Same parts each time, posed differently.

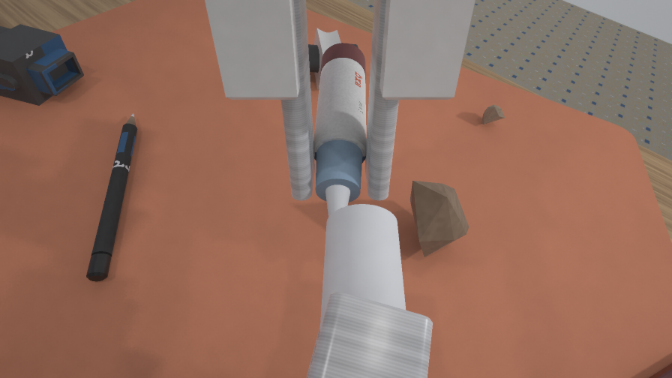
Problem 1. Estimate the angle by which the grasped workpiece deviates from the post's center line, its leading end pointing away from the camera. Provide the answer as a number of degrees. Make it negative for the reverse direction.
4
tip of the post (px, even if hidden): (336, 219)

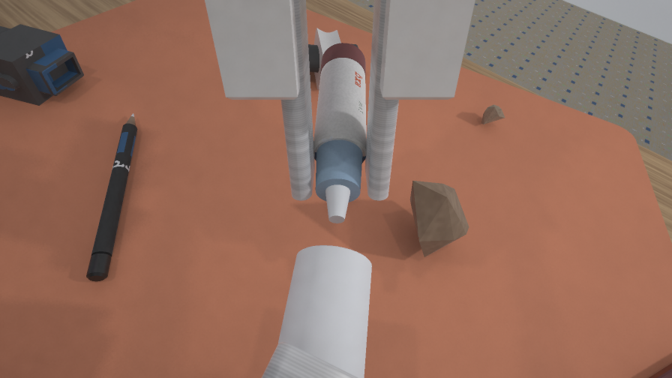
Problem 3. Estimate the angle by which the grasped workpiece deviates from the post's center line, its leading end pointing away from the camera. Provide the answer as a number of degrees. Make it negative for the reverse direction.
0
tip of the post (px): (336, 219)

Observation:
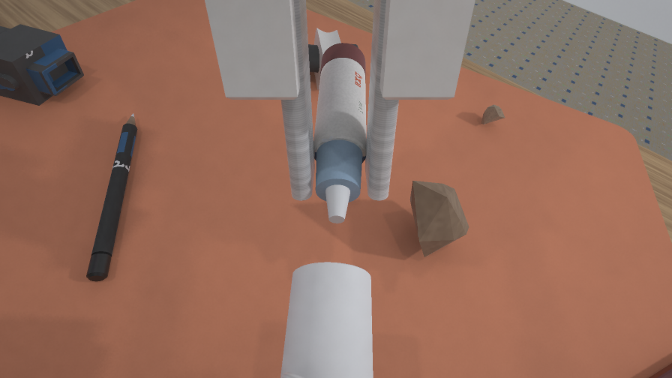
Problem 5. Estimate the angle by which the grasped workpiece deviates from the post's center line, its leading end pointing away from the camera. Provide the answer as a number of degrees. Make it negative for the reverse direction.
0
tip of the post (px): (336, 219)

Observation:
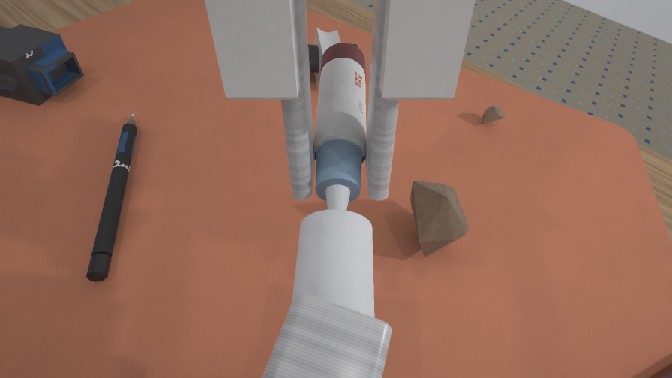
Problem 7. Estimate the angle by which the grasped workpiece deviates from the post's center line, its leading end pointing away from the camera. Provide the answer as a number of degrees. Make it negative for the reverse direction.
0
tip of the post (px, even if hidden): (336, 219)

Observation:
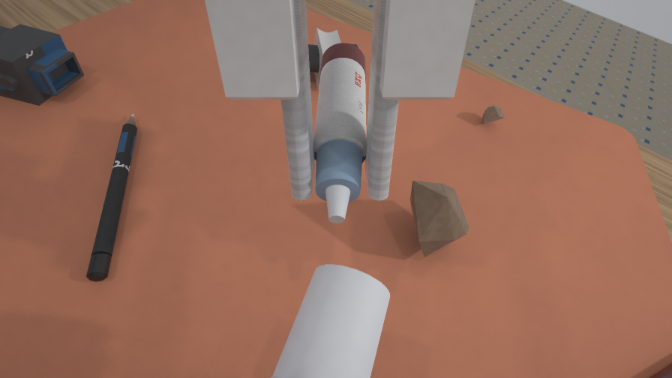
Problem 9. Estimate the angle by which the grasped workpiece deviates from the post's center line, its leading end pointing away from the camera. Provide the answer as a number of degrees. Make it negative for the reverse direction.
2
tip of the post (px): (336, 219)

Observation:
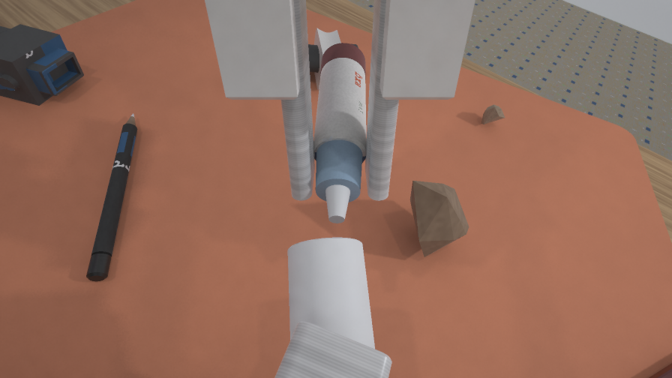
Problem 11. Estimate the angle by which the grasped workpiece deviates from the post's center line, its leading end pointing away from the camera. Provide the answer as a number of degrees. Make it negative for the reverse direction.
-11
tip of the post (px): (336, 219)

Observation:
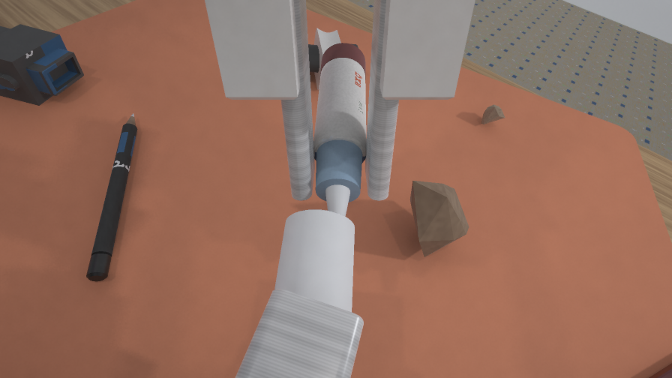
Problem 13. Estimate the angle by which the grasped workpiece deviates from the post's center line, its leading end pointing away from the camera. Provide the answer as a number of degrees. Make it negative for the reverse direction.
-2
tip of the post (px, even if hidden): (336, 219)
